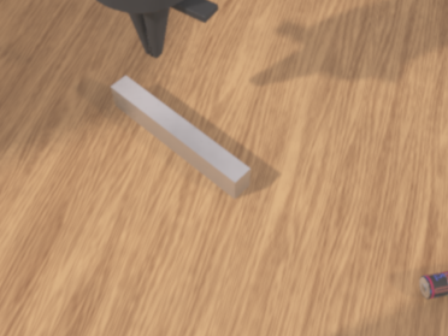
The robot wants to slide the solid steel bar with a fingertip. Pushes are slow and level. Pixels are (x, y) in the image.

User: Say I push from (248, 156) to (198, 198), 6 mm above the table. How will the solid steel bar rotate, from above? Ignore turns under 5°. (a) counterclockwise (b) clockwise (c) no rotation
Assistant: b
